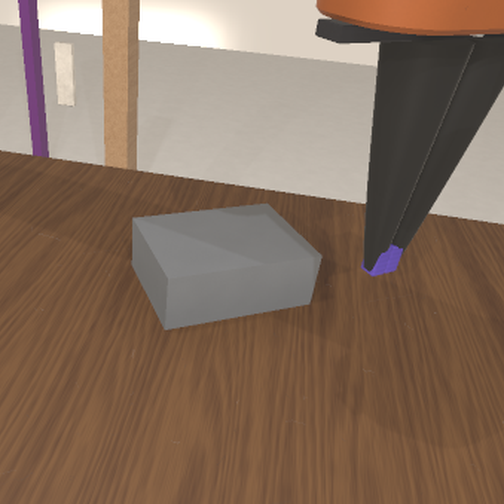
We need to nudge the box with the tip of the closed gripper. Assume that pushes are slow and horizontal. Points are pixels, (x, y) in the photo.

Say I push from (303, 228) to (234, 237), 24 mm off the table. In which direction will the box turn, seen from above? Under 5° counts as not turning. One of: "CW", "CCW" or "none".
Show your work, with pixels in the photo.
In the photo, it goes mostly left.
The center of mass is at (220, 260). Projected to the push's height, it's at (221, 252).
The push's line passes above the center of mass.
Pushing left, above the center of mass, turns it counterclockwise.
Answer: CCW
